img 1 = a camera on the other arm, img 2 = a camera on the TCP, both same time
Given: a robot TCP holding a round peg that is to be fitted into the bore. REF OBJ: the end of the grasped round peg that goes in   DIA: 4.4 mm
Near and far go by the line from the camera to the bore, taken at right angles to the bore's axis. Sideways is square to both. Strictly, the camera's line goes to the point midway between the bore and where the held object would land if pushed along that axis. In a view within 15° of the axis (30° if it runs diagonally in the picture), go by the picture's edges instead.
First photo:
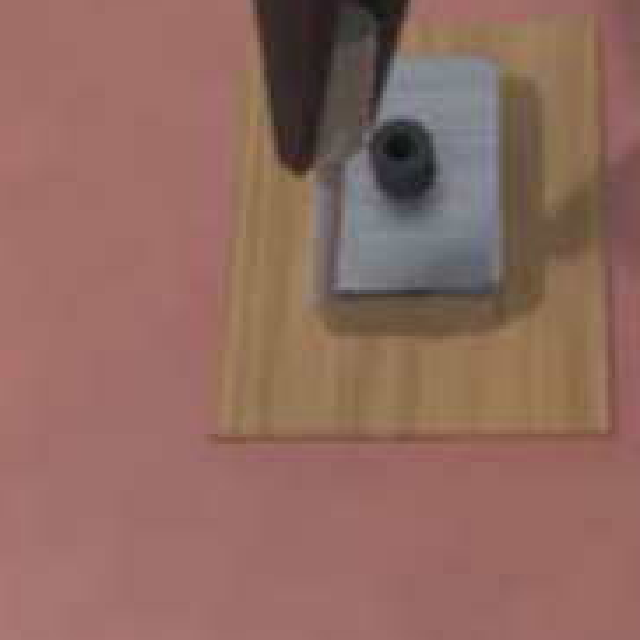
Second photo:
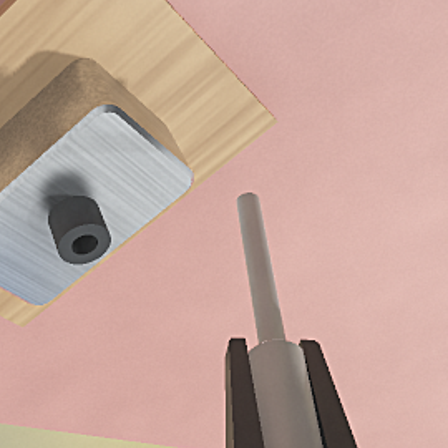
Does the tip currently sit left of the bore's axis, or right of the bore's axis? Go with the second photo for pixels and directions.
Right
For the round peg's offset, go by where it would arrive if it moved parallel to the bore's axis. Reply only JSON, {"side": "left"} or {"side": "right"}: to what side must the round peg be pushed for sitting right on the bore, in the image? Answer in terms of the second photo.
{"side": "left"}
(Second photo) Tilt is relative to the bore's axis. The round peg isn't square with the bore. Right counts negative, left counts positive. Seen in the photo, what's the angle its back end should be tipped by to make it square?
-15°
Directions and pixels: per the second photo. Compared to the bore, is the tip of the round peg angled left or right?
Right.
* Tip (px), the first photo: [321, 294]
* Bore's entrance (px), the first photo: [400, 146]
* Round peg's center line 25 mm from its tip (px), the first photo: [329, 187]
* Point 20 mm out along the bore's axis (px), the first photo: [388, 83]
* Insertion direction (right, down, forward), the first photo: [0.04, 0.47, 0.88]
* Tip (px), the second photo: [247, 201]
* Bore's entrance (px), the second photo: [84, 244]
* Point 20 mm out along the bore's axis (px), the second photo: [113, 320]
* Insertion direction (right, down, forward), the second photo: [-0.25, -0.68, 0.69]
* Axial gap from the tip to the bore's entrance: 8.1 mm
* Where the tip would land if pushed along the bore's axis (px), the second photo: [231, 174]
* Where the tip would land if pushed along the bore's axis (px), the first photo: [328, 314]
